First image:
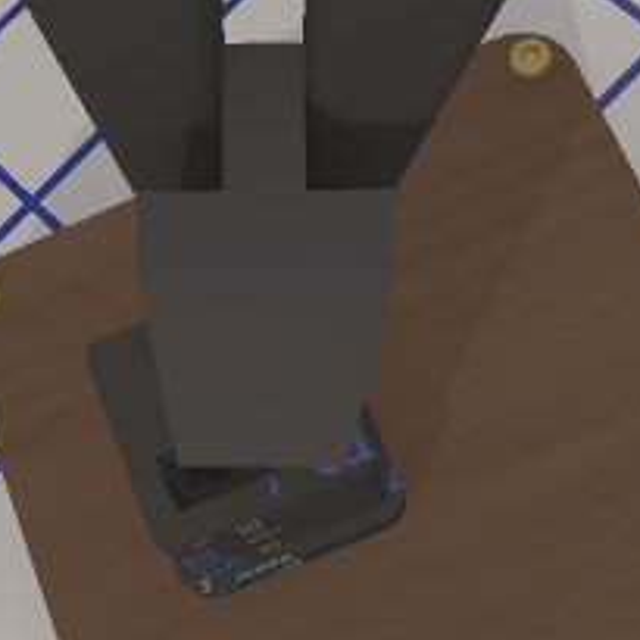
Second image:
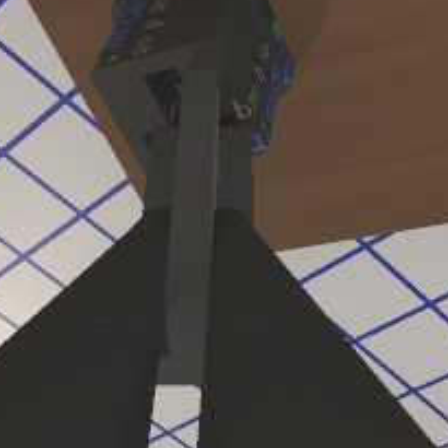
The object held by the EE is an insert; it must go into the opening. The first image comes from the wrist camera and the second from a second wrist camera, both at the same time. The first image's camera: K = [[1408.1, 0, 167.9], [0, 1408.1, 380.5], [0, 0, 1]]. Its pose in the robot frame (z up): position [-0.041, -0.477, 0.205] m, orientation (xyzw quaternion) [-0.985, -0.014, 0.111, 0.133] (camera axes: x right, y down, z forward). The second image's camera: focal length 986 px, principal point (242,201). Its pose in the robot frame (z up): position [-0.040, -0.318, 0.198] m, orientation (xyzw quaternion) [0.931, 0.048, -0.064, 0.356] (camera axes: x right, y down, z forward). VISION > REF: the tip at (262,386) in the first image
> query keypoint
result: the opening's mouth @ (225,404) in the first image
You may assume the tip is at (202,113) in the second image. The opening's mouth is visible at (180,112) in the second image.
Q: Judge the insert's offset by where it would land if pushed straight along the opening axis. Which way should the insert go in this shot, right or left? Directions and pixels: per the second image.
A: It should go left.

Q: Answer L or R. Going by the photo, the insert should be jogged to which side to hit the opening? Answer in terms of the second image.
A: L

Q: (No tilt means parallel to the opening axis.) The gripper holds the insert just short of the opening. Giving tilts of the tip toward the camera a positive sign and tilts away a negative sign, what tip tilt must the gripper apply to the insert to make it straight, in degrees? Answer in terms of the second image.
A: +4.7°

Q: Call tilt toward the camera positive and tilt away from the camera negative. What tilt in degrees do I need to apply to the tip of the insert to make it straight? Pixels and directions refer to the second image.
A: +4.7°

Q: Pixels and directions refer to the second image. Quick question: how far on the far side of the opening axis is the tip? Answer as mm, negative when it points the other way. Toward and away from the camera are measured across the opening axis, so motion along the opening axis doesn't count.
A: -3

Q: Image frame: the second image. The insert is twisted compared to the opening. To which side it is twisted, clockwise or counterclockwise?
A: Clockwise

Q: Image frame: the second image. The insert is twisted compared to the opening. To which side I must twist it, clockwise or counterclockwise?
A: Counterclockwise

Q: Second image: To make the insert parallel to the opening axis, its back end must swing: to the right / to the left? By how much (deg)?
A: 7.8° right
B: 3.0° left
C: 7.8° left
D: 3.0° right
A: C
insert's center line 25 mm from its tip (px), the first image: (262,311)
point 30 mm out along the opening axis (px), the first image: (172,329)
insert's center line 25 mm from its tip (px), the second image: (197,194)
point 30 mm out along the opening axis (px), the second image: (145,214)
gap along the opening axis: 2 mm
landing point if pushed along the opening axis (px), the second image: (203,108)
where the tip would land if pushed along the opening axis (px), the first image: (264,389)

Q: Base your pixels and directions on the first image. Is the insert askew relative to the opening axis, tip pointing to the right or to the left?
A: left

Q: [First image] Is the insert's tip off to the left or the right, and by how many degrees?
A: The left, 8.9°
